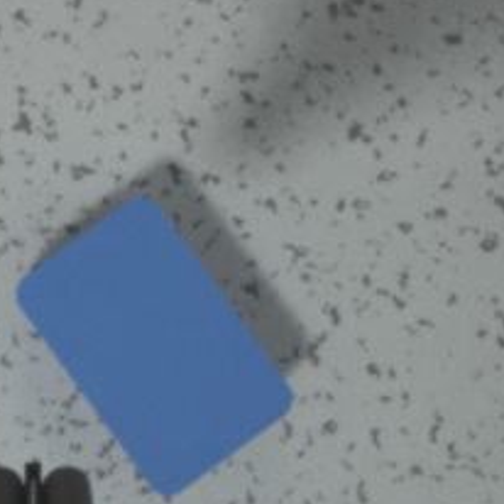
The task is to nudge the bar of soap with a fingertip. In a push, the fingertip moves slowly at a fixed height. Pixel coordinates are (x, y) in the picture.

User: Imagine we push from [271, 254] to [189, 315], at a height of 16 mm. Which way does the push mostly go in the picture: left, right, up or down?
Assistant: left

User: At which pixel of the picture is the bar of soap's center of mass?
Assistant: [149, 343]

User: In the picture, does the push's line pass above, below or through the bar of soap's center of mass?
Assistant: Through it

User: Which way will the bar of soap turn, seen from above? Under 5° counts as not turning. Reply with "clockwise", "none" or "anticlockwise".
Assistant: none
